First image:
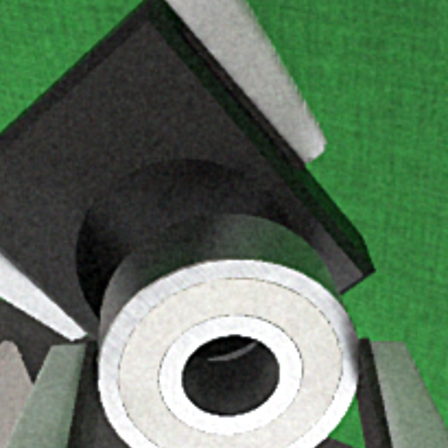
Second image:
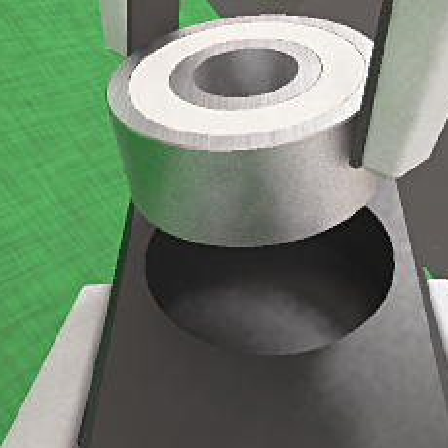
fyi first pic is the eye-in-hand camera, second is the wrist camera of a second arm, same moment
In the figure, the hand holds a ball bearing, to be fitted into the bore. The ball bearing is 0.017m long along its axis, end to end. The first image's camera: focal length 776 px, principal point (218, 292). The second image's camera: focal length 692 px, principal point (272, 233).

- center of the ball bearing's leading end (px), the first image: (220, 323)
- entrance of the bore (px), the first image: (187, 266)
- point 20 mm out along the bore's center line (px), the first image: (182, 318)
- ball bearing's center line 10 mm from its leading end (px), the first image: (226, 353)
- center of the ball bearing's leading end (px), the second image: (256, 163)
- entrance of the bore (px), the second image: (269, 252)
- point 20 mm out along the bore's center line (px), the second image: (268, 162)
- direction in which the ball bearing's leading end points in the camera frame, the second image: [0.08, 0.76, 0.64]
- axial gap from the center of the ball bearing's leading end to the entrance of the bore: 14 mm
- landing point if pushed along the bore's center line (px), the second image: (258, 223)
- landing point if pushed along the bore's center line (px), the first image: (220, 287)
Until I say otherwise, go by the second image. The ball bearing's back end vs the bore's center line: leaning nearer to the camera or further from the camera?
further
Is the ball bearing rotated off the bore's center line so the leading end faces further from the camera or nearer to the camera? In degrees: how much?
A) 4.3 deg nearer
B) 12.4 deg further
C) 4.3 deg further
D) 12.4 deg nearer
A
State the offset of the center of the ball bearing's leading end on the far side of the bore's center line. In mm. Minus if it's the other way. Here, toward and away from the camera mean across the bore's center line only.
+8
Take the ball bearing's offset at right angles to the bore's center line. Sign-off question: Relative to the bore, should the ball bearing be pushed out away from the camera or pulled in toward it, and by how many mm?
In toward the camera, 8 mm
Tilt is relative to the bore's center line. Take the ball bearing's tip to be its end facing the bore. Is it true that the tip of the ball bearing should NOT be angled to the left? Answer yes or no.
no
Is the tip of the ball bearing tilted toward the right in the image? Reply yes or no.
yes
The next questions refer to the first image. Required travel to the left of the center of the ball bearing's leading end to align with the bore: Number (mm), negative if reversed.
+7
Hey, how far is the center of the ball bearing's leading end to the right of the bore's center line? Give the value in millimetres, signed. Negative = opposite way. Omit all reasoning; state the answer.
+7
